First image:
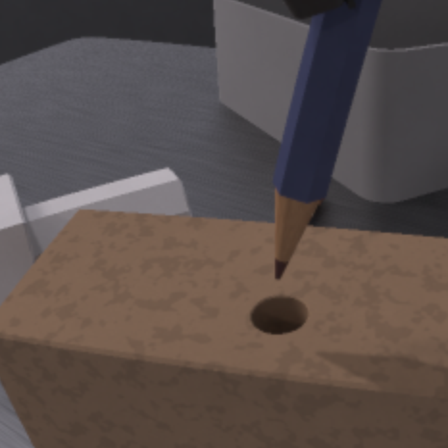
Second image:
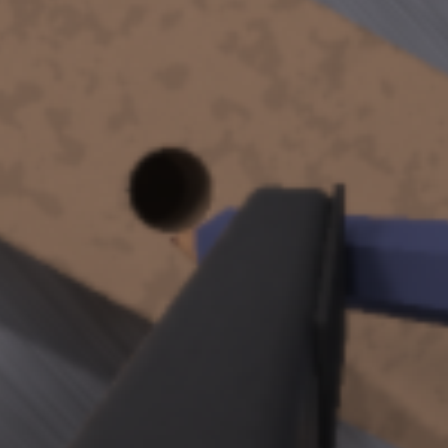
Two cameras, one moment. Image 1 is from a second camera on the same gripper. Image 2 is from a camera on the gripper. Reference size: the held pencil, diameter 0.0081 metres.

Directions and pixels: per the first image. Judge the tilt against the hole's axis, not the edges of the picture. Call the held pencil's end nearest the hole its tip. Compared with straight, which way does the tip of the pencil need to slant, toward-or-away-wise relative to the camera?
Away from the camera
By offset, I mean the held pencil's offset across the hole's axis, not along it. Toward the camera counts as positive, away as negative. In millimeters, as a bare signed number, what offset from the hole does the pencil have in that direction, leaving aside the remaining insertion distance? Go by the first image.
5
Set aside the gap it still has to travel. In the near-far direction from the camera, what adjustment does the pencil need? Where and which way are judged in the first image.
Move it farther from the camera.
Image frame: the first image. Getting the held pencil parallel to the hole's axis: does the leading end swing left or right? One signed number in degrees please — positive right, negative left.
16
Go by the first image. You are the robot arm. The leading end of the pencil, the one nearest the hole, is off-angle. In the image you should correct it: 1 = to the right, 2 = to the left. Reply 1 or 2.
1
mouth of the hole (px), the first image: (279, 313)
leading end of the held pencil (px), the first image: (277, 278)
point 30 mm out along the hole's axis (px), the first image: (263, 157)
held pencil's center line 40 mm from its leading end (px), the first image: (341, 28)
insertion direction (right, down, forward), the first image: [-0.01, 0.78, 0.63]
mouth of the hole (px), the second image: (171, 190)
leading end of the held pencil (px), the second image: (174, 240)
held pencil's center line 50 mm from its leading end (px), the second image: (390, 267)
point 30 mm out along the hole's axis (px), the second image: (192, 193)
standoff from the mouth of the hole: 12 mm
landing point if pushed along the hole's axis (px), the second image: (167, 236)
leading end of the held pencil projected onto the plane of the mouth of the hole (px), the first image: (284, 334)
